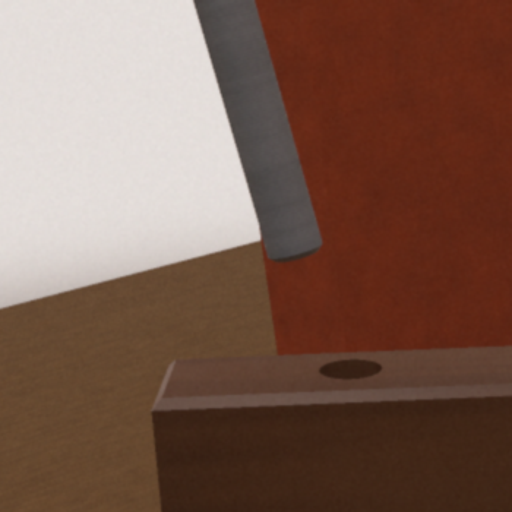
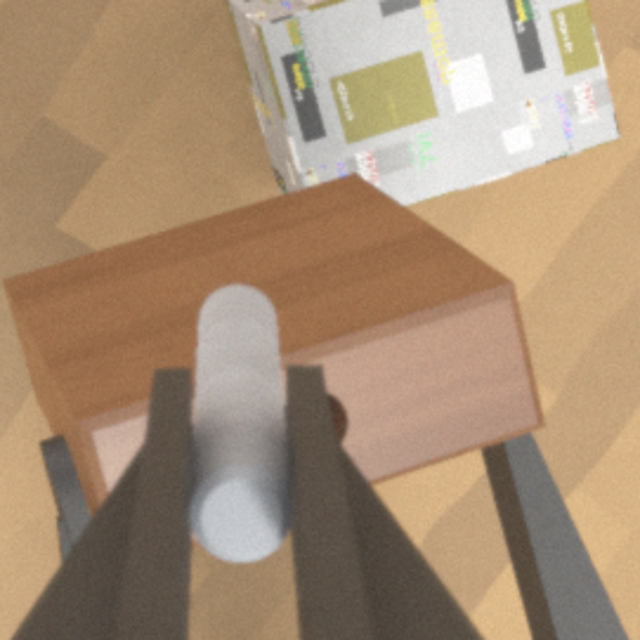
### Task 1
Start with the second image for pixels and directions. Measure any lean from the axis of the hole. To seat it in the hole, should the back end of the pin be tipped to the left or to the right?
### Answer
right
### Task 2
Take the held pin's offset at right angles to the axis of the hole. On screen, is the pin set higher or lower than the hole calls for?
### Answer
higher
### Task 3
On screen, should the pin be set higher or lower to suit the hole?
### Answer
lower
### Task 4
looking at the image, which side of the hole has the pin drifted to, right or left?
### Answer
left
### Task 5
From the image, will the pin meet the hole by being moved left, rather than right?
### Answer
No
